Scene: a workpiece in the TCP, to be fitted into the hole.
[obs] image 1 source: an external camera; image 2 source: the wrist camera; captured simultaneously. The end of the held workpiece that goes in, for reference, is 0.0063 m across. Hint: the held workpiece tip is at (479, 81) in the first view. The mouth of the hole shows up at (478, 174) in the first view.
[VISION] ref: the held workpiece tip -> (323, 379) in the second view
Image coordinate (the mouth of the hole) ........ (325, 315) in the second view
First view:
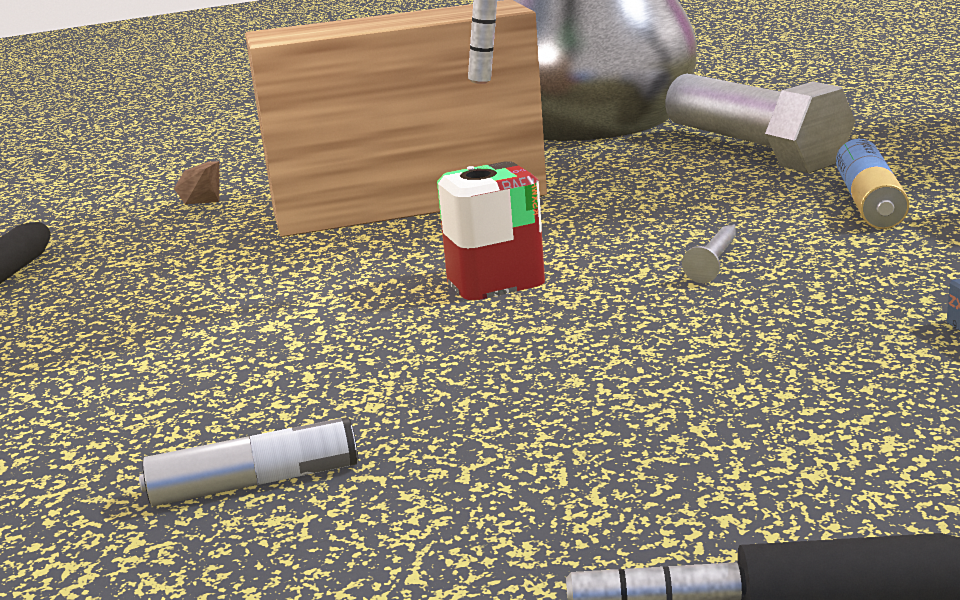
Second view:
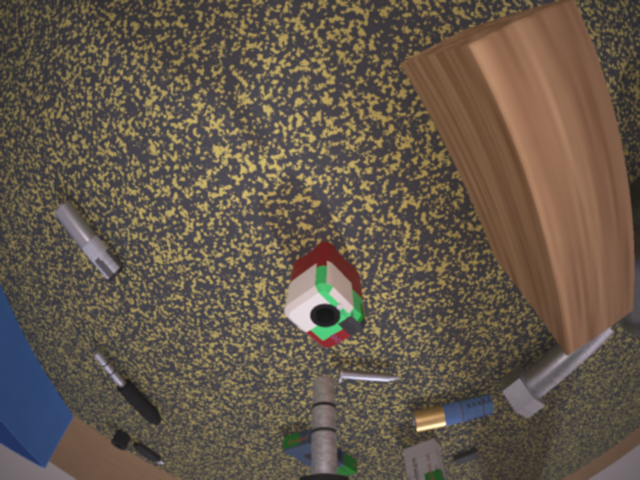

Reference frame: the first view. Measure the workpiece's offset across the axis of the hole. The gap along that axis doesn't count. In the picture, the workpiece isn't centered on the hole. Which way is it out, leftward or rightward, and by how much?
Rightward, 2.4 mm
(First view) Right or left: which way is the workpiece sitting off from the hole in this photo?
right
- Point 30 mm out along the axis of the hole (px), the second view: (323, 383)
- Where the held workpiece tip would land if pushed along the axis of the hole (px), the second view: (325, 321)
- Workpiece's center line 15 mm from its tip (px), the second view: (324, 426)
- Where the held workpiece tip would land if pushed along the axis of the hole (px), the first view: (486, 174)
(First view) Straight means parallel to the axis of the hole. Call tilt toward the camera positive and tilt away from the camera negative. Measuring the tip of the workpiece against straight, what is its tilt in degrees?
-1.7°
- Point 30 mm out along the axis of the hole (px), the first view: (469, 69)
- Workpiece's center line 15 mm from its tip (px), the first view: (483, 27)
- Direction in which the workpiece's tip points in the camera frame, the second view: [0.00, -0.57, 0.82]
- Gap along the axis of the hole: 26.5 mm
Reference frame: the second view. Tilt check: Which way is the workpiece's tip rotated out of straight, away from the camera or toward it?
The tip is rotated 8.9° toward the camera.
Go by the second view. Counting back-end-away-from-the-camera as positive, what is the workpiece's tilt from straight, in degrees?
8.9 degrees
